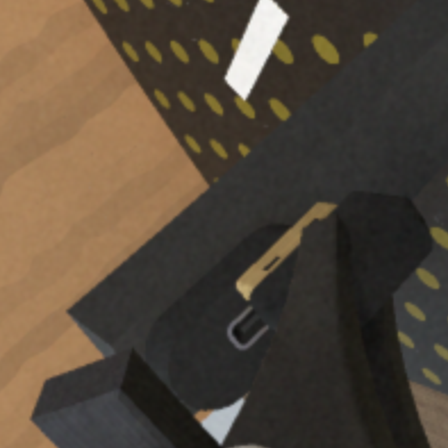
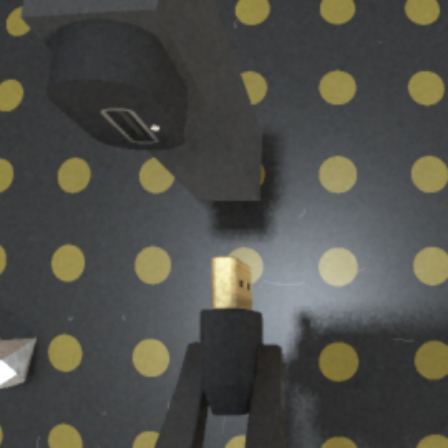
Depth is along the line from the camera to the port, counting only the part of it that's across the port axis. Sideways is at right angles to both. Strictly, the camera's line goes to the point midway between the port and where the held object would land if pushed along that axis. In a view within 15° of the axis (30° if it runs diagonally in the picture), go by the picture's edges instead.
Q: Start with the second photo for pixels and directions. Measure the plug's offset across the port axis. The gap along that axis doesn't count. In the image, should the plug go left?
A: Yes
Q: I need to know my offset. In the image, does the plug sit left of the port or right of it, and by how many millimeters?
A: Right of it, 23.0 mm
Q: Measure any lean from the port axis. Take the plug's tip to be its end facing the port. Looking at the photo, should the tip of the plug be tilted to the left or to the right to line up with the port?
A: To the right.
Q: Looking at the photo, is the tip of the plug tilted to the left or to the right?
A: To the left.
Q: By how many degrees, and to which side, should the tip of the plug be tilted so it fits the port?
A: 2° to the right
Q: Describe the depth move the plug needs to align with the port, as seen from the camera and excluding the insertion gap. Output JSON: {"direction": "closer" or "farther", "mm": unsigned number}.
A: {"direction": "farther", "mm": 6.5}
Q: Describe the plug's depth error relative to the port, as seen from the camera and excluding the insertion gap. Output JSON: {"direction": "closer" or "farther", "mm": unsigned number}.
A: {"direction": "closer", "mm": 6.5}
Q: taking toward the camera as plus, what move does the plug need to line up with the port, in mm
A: -6.5 mm
